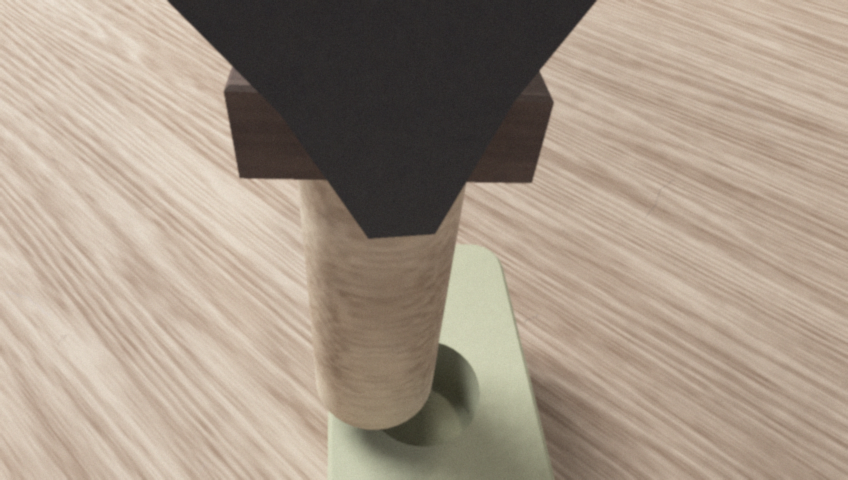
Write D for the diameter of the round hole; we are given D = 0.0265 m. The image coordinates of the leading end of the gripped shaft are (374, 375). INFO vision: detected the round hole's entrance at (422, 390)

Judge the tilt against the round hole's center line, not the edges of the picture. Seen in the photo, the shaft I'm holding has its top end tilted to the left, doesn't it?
No
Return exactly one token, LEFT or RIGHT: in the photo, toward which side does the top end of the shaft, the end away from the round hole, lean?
RIGHT
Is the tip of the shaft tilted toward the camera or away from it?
toward
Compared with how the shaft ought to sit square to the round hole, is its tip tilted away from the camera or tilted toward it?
Toward it
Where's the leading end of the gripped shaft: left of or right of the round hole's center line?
Left
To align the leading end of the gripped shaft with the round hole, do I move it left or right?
Right
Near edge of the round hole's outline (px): (426, 446)
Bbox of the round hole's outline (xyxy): [366, 340, 479, 446]
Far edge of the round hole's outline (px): (420, 340)
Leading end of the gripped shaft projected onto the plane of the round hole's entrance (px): (376, 390)
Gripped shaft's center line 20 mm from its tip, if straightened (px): (370, 326)
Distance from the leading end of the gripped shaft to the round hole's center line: 10.8 mm
